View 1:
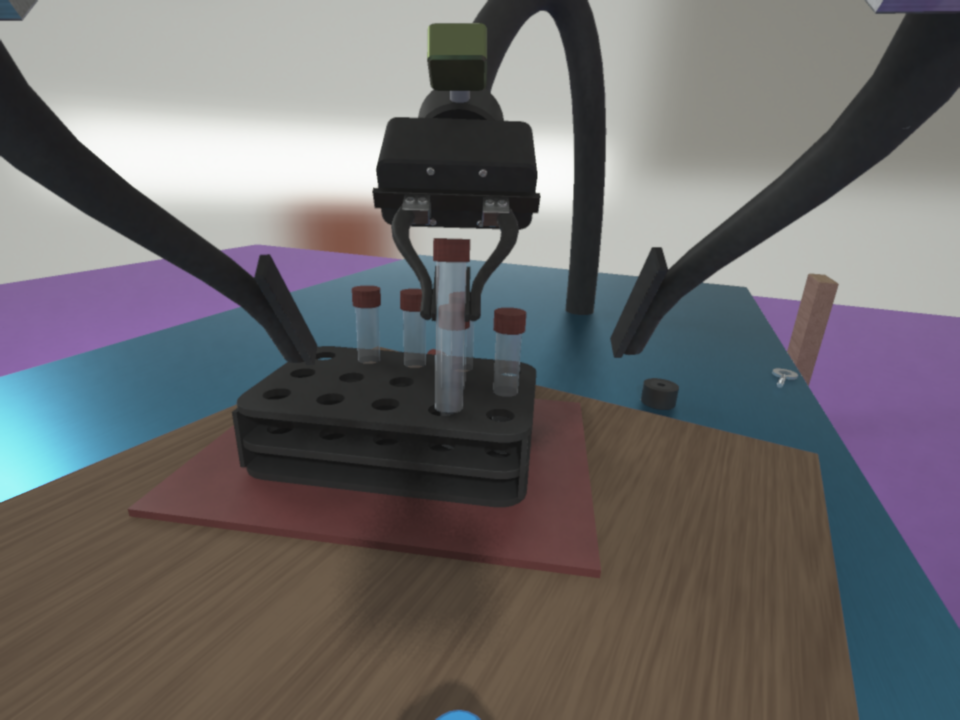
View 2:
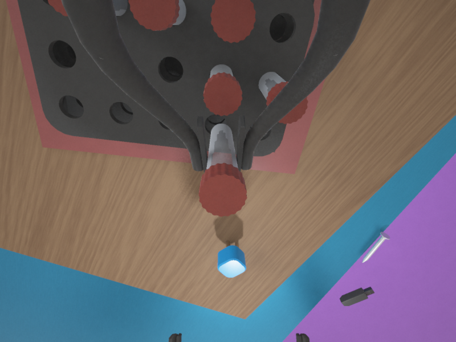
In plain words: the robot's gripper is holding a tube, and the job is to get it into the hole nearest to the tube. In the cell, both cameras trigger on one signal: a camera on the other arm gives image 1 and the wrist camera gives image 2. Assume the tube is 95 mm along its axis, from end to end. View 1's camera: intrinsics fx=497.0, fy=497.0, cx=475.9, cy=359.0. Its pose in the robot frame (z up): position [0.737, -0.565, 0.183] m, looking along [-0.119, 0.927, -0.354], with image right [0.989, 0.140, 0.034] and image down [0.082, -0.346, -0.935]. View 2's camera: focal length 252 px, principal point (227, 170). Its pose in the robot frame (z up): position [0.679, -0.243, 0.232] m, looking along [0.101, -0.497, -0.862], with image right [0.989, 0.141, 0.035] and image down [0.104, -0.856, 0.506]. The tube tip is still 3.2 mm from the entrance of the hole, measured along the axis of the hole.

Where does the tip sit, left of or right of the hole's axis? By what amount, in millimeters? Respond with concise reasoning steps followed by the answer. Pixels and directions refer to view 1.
Tip at (448, 409), hole at (442, 409)
Gap along the axis ≈ 3.2 mm
Pushed straight in, it lands at (448, 414)
Its miss has a component of 6.7 px right
Scale that way ≈ 1.73 px/mm
Offset = 6.7 / 1.73 = 3.9 mm
So: right, 3.9 mm
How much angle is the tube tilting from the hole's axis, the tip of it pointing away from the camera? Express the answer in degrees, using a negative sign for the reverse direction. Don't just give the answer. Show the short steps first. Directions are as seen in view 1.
If it were straight, the tube would be seen about 63° from end-on
It's seen about 70° from end-on
Its tail end leans 70 - 63 = 7° away from the camera, so its tip points toward the camera
So: -7
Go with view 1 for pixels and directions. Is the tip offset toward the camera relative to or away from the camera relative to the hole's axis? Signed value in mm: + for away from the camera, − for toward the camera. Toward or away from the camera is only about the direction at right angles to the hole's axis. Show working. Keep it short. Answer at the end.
View 1: tip at (448, 409), hole at (442, 409)
View 2: tip at (221, 133), hole at (215, 125)
Let g be the gap along the axis, d the offset away from view 1's camera, and s the offset to the right in view 1
s ≈ 3.9 mm
In view 1 it looks 0.3 mm out along the axis: 0.89 g + 0.45 d = 0.3
In view 2 it looks 6.2 mm out along the axis: 0.34 g - 0.94 d - 0.09 s = 6.2
Solving: g = 3.3 mm, d = -5.8 mm
So: -5.8
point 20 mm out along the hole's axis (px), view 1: (442, 378)
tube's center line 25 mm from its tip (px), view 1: (449, 366)
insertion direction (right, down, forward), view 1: [-0.03, 0.93, 0.35]
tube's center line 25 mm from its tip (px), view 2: (221, 143)
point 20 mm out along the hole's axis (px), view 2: (215, 135)
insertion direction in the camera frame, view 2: [-0.03, -0.51, 0.86]
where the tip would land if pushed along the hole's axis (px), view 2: (221, 132)
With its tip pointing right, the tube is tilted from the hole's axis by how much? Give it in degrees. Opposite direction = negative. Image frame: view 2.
0
